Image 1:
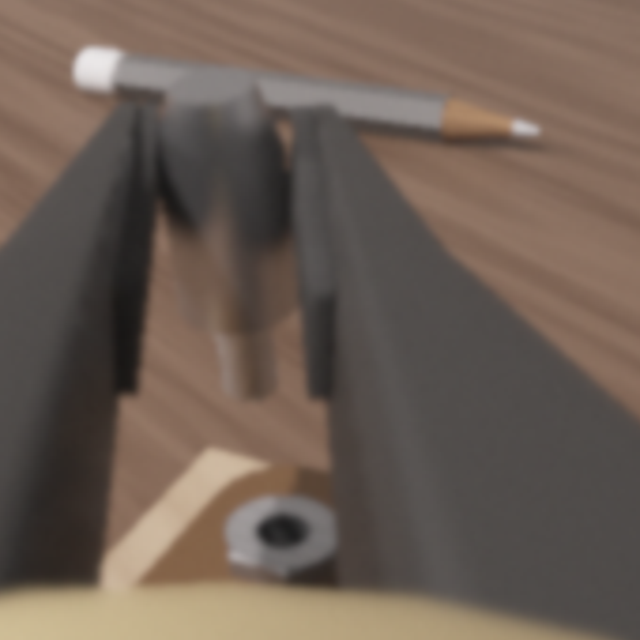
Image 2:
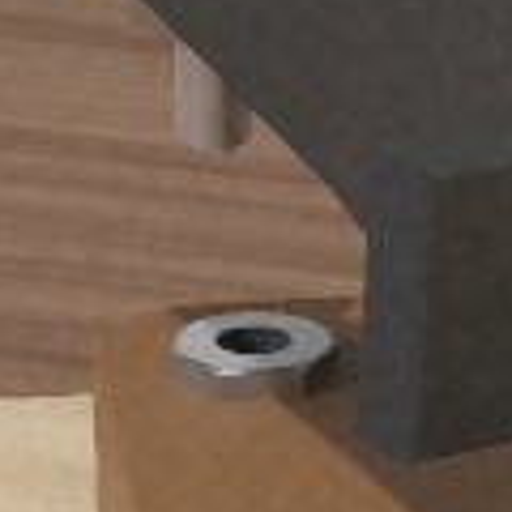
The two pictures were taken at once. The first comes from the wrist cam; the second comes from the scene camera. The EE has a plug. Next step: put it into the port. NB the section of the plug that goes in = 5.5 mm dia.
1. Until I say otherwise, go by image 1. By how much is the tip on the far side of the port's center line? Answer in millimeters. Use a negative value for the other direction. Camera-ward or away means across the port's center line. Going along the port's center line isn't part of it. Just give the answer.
1
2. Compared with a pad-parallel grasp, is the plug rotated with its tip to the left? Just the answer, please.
no
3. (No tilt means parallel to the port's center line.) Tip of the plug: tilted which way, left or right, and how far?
4° to the right
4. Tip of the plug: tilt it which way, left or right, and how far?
4° to the left
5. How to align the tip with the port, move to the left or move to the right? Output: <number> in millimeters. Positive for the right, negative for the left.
3
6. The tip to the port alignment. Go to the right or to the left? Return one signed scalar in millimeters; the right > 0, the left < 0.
3
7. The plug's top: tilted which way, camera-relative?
Toward the camera.
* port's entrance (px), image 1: [282, 530]
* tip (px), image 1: [252, 391]
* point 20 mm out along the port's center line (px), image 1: [277, 360]
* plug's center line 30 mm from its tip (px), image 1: [216, 124]
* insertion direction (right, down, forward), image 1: [0.04, 0.94, 0.33]
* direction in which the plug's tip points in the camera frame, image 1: [0.12, 0.91, 0.40]
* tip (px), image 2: [214, 143]
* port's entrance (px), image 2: [253, 340]
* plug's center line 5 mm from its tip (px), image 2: [212, 81]
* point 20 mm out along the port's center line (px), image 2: [251, 87]
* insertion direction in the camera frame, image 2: [0.00, 0.90, 0.44]
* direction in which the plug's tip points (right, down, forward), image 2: [0.01, 0.84, 0.54]
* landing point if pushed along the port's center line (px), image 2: [217, 343]
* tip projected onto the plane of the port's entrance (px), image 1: [257, 524]
